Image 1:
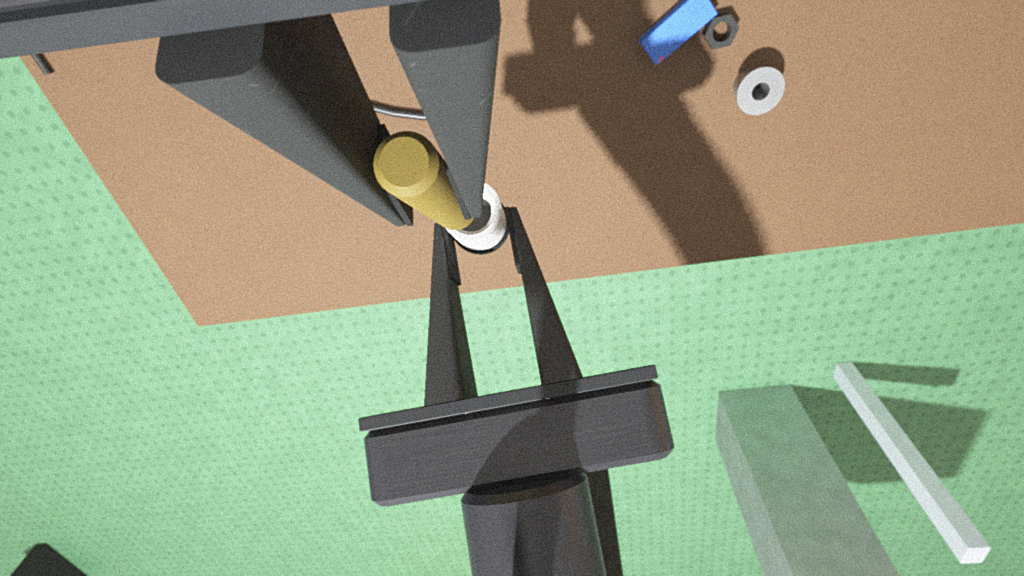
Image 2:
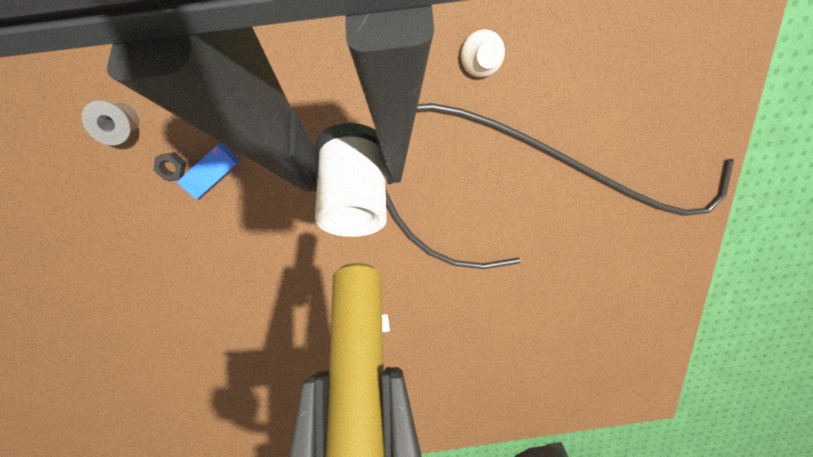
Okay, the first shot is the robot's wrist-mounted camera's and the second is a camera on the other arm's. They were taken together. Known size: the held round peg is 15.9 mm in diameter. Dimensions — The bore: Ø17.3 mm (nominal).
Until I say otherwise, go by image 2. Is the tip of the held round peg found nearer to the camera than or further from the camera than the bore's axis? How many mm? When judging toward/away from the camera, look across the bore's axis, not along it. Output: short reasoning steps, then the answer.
Image 2: tip at (357, 270), bore at (351, 220)
Image 1: tip at (455, 209), bore at (470, 210)
Let g be the gap along the axis, d the offset away from image 2's camera, and s the offset to the right in image 2
s ≈ 2.3 mm
In image 2 it looks 16.6 mm out along the axis: 0.88 g + 0.48 d = 16.6
In image 1 it looks 3.2 mm out along the axis: 0.26 g + 0.79 d + 0.56 s = 3.2
Solving: g = 21.4 mm, d = -4.6 mm
=> nearer, 4.6 mm

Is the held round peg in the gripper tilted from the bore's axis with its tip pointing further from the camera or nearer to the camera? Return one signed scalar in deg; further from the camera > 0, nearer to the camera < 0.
3
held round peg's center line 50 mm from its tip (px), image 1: (425, 181)
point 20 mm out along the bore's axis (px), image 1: (462, 198)
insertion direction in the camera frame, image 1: [0.06, 0.05, 1.00]
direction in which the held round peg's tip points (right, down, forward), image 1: [0.05, -0.01, 1.00]
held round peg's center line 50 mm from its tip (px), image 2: (355, 439)
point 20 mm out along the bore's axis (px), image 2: (350, 271)
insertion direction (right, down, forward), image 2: [-0.05, -0.89, 0.45]
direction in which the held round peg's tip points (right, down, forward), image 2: [-0.06, -0.86, 0.51]
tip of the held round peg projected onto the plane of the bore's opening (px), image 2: (357, 214)
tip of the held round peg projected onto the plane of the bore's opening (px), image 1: (464, 220)

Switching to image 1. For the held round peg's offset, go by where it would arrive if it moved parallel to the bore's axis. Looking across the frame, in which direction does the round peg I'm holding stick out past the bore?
To the left.

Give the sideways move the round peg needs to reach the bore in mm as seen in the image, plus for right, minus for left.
+2.4 mm

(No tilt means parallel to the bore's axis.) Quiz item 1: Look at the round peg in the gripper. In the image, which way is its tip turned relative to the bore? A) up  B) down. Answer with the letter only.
A

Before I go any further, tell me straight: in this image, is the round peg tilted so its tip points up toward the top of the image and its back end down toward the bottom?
Yes
